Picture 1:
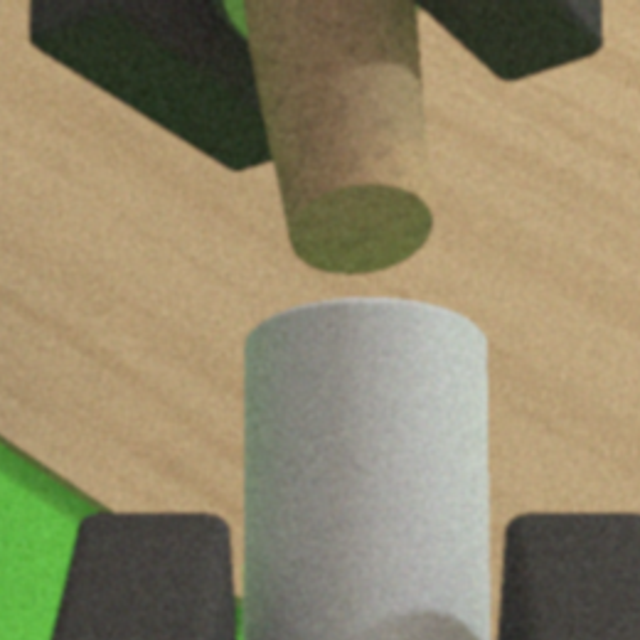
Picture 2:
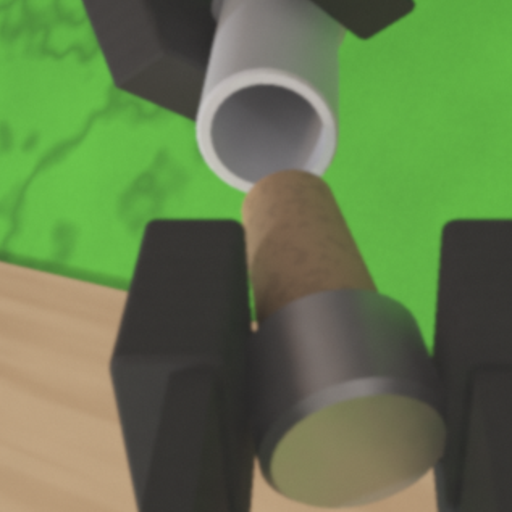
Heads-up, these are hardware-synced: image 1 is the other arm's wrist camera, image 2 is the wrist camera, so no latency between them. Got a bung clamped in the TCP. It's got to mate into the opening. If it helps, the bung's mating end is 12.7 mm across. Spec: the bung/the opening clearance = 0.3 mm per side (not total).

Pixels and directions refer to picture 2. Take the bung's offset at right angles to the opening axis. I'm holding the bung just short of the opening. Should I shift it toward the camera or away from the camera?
I should shift it toward the camera.

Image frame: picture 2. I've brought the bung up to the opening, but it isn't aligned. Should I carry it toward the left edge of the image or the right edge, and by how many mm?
The left edge, 3 mm

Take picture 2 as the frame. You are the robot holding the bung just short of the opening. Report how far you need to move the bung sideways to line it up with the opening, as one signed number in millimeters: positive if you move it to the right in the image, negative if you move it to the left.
-3 mm

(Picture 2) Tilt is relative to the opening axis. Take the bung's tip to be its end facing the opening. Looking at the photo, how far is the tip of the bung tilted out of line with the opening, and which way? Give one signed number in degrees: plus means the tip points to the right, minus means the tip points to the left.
-13°

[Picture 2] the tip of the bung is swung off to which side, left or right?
left

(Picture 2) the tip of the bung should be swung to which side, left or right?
right

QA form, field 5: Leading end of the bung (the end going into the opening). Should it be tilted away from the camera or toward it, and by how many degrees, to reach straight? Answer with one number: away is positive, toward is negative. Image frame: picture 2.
5°
